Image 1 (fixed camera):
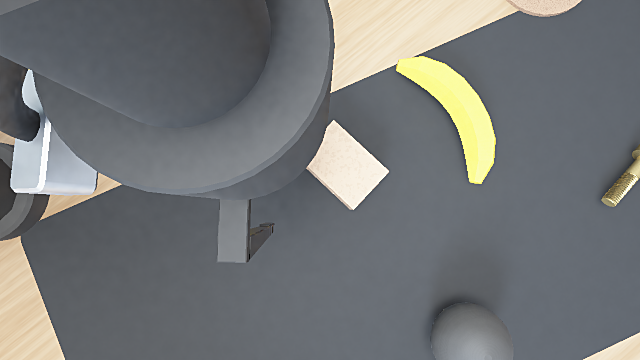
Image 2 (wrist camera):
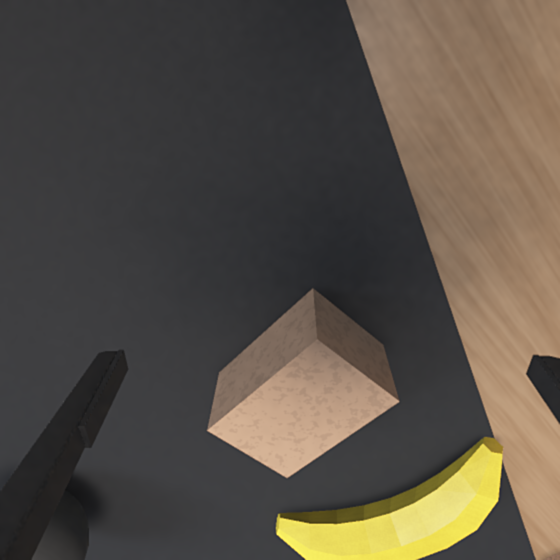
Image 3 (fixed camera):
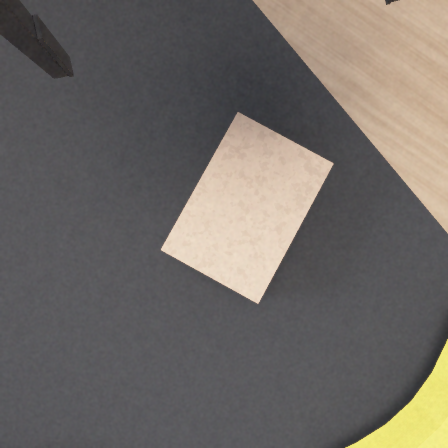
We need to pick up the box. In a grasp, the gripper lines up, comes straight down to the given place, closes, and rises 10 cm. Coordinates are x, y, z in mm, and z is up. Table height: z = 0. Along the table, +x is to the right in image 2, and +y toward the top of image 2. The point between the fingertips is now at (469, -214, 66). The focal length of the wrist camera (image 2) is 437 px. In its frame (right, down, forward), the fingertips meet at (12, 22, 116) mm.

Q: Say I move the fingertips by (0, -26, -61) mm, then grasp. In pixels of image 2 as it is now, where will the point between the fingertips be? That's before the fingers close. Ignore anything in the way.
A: (311, 310)

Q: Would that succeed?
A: No.
